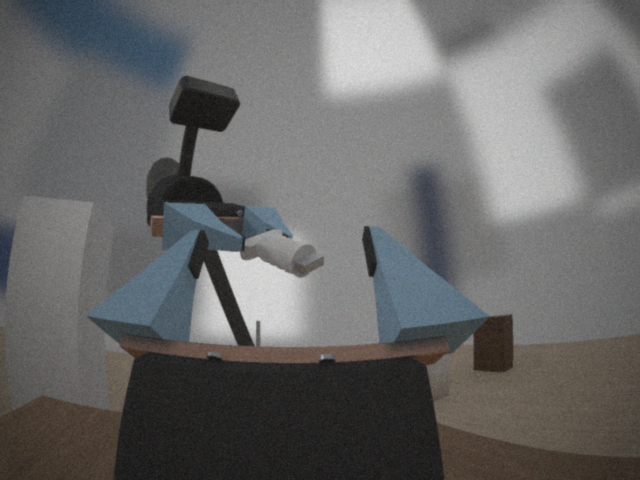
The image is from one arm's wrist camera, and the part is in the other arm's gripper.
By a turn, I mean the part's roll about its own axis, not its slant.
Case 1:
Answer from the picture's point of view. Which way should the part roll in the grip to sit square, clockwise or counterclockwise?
clockwise
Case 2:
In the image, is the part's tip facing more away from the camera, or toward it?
toward
